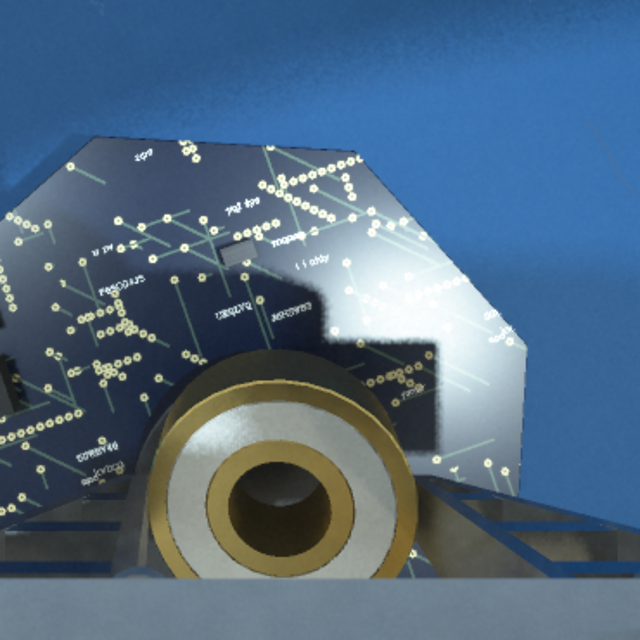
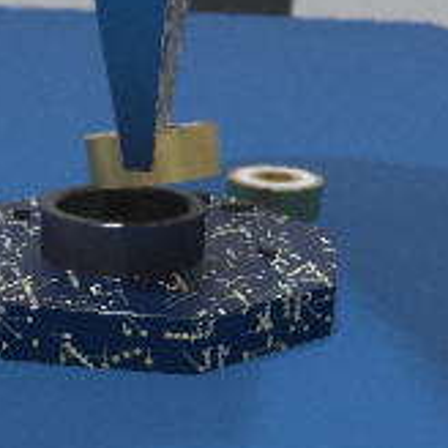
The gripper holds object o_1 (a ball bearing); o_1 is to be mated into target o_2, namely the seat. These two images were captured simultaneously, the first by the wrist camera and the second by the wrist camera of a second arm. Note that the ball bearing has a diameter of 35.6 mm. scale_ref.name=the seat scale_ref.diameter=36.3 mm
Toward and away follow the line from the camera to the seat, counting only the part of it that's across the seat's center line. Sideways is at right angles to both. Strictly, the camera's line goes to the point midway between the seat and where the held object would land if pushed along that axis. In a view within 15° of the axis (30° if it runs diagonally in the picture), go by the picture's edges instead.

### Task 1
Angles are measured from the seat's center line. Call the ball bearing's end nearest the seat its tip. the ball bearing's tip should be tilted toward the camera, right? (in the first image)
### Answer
no
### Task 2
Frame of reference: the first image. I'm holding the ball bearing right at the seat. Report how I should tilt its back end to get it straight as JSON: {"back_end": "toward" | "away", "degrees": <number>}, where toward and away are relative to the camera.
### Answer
{"back_end": "toward", "degrees": 6}
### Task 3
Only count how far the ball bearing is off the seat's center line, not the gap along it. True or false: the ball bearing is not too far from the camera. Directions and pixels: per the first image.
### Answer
True
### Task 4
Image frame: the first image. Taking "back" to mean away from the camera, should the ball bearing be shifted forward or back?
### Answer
back
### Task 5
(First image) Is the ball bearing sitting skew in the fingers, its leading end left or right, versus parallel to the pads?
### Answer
Right
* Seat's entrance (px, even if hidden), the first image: (271, 504)
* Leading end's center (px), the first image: (277, 463)
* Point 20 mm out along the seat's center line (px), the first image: (292, 561)
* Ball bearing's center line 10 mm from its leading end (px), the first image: (278, 498)
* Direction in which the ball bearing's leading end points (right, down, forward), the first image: [0.13, -0.16, 0.98]
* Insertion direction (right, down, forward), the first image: [0.00, 0.00, 1.00]
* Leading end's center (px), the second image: (156, 177)
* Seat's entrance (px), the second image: (123, 202)
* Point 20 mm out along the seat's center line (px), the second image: (124, 128)
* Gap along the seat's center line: 7 mm
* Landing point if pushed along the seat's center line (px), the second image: (156, 203)
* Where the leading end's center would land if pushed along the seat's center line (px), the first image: (270, 449)
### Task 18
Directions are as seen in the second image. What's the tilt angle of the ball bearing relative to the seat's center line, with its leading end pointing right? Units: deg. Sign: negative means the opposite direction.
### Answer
8
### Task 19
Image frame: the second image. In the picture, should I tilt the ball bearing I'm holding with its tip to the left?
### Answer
Yes
